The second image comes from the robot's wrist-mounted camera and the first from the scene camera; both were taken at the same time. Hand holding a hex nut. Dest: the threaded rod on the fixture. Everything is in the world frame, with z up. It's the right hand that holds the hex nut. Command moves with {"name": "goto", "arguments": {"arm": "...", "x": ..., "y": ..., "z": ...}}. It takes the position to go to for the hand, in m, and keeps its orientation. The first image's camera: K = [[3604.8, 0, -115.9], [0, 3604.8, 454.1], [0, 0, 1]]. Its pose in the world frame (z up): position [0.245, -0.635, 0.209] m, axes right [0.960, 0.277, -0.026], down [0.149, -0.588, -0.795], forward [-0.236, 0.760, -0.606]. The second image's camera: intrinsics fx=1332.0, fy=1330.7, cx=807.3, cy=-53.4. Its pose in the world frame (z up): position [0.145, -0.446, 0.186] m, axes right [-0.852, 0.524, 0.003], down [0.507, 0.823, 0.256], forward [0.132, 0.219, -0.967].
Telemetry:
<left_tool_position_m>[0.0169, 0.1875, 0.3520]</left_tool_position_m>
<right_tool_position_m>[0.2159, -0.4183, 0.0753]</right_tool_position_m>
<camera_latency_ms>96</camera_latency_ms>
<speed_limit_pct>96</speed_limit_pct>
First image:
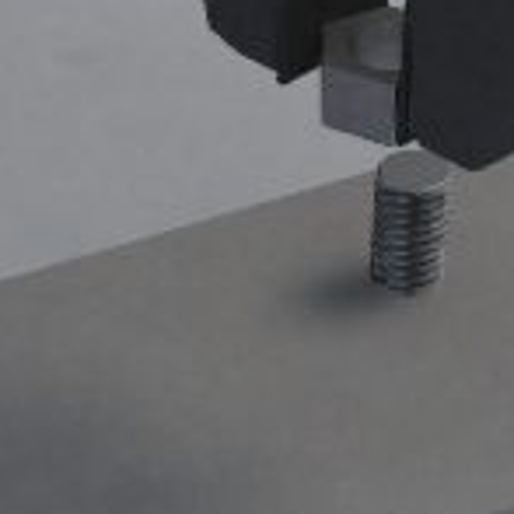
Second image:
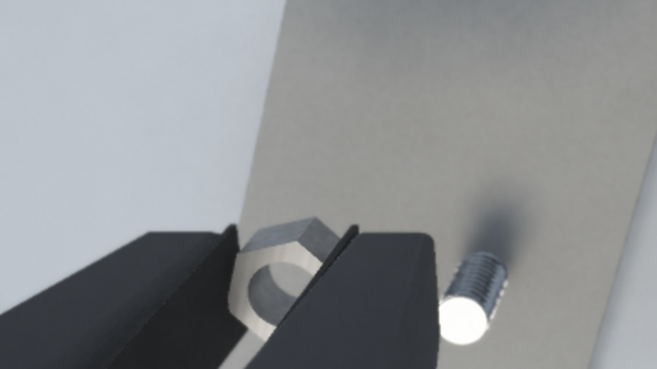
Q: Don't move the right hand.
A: {"name": "goto", "arguments": {"arm": "right", "x": 0.2159, "y": -0.4183, "z": 0.0753}}

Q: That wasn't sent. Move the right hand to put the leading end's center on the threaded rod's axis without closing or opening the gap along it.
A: {"name": "goto", "arguments": {"arm": "right", "x": 0.2158, "y": -0.4005, "z": 0.0753}}

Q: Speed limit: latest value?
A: 96%
